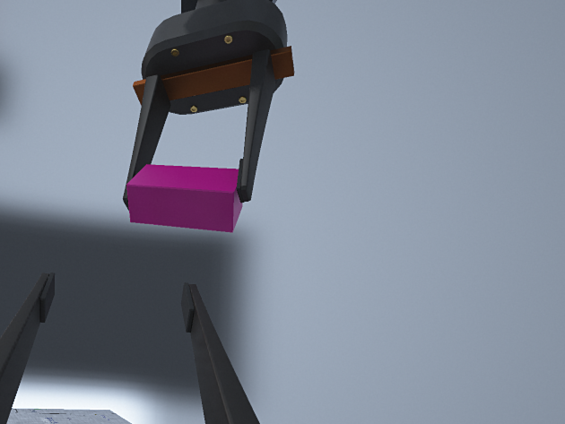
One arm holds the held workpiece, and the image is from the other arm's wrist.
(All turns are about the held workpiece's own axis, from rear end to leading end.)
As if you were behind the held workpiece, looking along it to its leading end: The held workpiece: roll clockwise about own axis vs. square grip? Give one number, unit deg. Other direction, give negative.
-10
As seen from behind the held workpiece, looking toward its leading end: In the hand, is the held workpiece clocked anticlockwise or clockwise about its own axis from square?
Anticlockwise
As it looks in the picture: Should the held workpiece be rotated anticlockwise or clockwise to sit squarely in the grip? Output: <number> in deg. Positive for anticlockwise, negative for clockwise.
10
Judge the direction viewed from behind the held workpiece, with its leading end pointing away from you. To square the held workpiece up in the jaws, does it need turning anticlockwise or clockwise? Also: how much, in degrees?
10° clockwise
